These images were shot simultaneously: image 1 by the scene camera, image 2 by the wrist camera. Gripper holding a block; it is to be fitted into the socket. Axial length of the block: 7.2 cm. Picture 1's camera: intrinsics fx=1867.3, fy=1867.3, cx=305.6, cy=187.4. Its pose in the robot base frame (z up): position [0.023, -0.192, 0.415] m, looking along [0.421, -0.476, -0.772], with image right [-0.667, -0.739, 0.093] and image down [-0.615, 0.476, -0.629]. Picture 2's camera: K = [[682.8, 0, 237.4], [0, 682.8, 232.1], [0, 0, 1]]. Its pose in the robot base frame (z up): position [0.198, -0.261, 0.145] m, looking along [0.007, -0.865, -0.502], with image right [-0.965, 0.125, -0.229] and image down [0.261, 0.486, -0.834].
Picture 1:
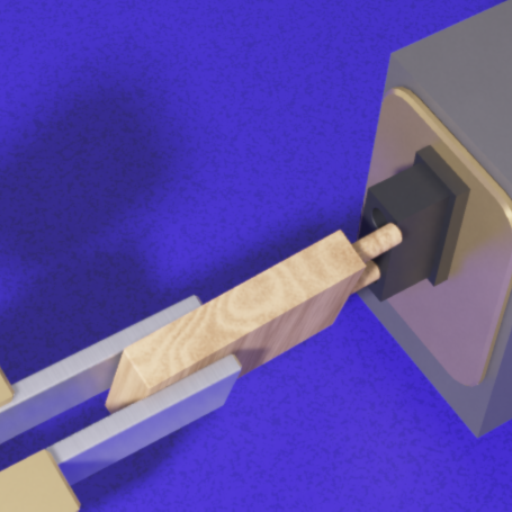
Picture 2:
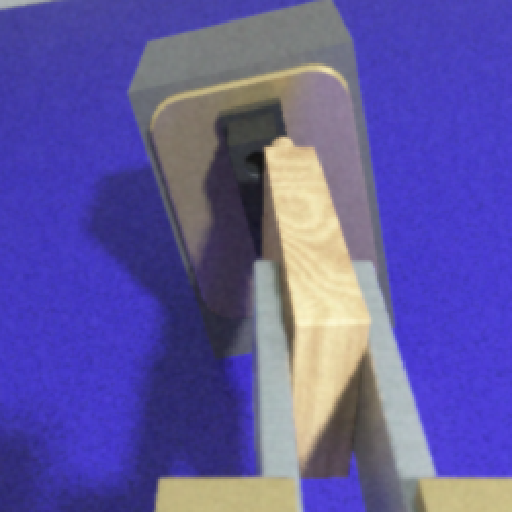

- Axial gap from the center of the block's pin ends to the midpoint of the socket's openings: 0 mm

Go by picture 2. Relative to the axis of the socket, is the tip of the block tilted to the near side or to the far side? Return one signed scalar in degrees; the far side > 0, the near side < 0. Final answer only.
-1

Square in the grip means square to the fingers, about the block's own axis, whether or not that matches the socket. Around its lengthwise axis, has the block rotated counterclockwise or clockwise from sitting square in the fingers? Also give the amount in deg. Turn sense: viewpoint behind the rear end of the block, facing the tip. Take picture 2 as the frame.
0 deg

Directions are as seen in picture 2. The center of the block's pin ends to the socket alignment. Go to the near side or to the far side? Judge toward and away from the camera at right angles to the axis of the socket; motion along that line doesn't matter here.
Far side

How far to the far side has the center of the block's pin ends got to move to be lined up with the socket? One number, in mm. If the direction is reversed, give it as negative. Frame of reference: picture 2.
4
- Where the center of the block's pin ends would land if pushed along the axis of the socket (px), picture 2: (280, 184)
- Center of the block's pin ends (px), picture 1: (385, 250)
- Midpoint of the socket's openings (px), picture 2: (266, 199)
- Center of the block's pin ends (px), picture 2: (280, 184)
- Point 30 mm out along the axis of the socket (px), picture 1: (269, 299)

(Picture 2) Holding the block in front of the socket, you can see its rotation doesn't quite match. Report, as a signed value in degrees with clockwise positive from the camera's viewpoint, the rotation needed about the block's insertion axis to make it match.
-13 degrees

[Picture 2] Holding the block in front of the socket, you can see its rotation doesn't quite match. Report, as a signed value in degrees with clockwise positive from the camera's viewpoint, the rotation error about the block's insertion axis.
+13 degrees
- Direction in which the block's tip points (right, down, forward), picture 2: [-0.04, -0.52, 0.85]
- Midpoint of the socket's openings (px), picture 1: (374, 246)
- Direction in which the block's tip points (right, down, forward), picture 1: [0.80, -0.43, 0.42]
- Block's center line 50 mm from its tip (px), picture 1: (210, 349)
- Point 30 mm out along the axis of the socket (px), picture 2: (271, 268)
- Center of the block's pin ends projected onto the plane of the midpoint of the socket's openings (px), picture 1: (386, 250)

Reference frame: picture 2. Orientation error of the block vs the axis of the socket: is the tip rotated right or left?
Left

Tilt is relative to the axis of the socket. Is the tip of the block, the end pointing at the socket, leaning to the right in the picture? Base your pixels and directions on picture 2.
No
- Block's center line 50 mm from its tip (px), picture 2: (306, 314)
